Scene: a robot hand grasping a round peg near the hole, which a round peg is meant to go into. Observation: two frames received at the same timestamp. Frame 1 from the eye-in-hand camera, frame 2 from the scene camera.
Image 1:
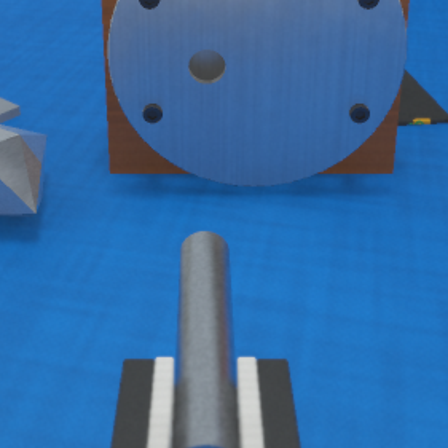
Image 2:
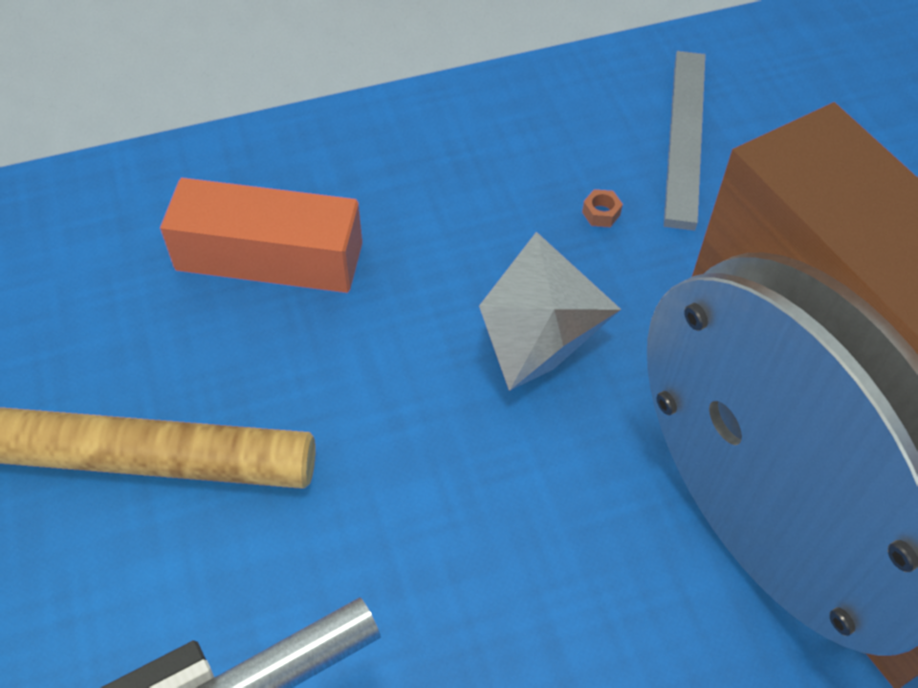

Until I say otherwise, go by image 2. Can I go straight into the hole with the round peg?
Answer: Yes. It's lined up and straight, so slide it straight in.
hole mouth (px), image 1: [207, 66]
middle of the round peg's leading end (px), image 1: [204, 252]
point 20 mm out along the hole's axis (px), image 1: [207, 96]
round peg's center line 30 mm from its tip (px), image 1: [205, 389]
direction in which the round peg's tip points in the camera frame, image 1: [0.00, -0.33, 0.94]
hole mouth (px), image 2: [725, 422]
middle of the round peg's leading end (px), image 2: [370, 617]
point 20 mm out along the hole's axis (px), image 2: [647, 465]
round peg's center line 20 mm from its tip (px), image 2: [272, 671]
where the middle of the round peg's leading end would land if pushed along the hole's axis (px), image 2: [723, 421]
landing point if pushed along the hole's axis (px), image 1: [205, 67]
